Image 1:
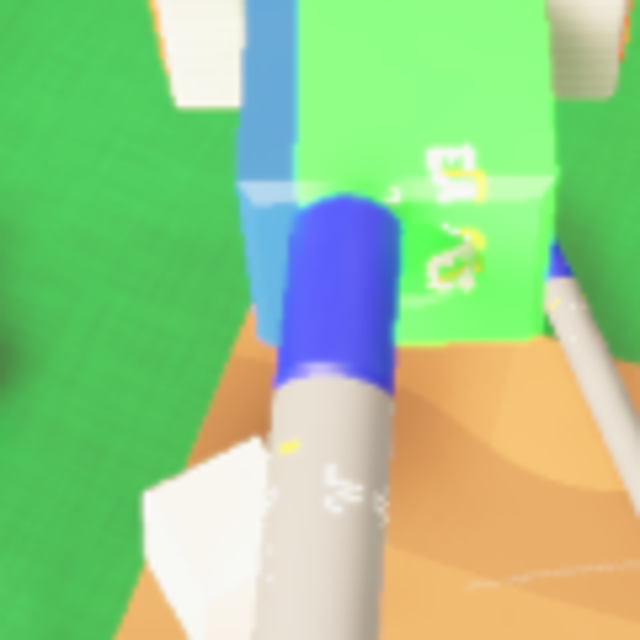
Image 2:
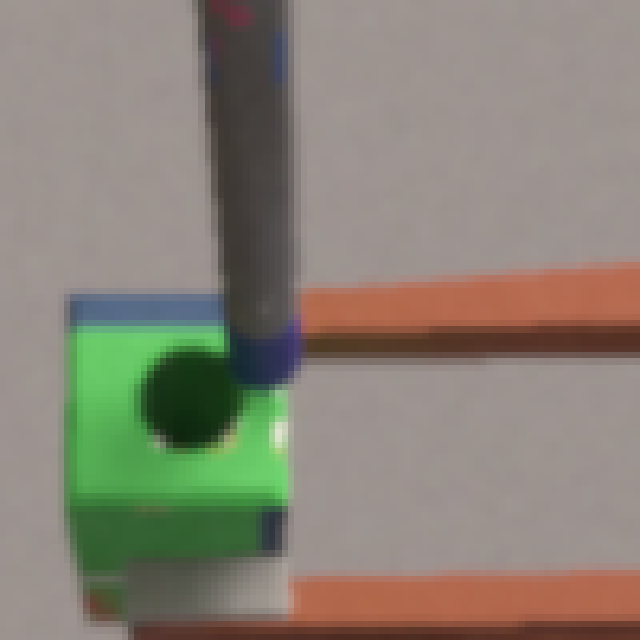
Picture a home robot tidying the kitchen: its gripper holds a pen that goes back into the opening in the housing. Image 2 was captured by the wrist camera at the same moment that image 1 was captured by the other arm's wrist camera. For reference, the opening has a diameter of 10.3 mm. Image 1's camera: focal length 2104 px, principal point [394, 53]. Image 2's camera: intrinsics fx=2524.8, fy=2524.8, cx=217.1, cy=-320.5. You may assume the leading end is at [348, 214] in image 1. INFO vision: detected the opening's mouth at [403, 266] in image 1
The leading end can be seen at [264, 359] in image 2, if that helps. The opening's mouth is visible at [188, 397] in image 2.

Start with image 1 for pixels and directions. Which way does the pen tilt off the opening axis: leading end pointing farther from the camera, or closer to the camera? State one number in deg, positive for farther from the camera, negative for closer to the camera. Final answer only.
-2
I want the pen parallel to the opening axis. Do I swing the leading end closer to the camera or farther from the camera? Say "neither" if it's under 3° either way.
neither
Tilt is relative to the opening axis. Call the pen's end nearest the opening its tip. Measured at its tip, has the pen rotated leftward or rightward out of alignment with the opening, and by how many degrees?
Rightward, 4°
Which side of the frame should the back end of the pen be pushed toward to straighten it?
Right
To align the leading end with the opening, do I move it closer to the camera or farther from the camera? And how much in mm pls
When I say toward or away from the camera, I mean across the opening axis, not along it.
Farther, 7.5 mm
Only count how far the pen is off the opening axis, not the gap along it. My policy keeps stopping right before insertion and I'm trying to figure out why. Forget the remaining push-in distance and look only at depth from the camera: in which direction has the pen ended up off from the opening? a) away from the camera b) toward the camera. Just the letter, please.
b
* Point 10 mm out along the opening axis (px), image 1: [406, 395]
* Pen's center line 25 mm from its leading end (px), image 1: [320, 574]
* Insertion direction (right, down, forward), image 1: [-0.02, -0.80, 0.59]
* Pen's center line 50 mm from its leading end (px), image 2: [251, 120]
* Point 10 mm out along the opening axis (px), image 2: [186, 364]
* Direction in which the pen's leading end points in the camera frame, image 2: [0.04, 0.61, 0.79]
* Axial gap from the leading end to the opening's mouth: 0.4 mm
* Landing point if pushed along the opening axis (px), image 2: [264, 360]
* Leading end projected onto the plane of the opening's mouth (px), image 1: [348, 209]
